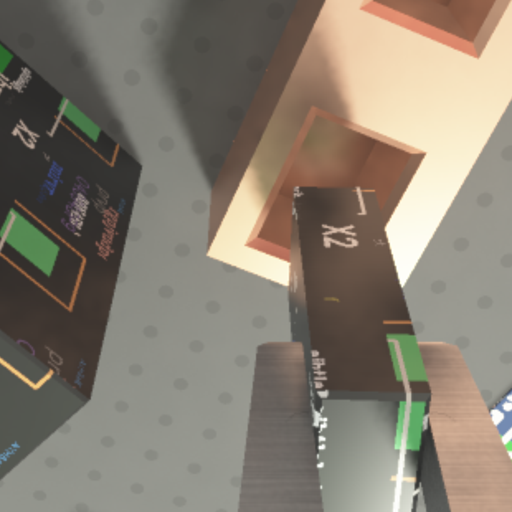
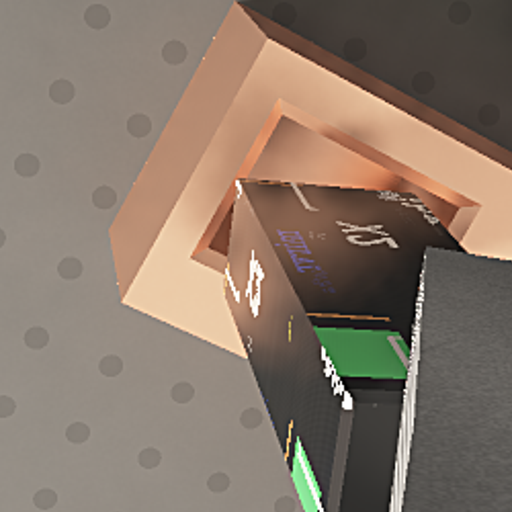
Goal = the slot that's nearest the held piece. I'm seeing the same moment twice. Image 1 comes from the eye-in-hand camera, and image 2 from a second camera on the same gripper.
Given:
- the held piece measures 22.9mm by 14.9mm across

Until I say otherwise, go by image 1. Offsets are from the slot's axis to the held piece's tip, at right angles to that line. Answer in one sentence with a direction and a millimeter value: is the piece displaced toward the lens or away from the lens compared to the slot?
It is displaced 4.3 mm away from the lens.

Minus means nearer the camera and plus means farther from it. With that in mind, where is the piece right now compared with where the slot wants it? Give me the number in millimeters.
+4.3 mm

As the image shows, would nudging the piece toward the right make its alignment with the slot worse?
No

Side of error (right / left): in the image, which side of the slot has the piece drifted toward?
Left

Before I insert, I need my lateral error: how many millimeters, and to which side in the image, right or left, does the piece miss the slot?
2.1 mm, left

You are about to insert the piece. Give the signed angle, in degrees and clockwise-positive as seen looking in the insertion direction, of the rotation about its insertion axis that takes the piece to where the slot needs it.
+21.9°
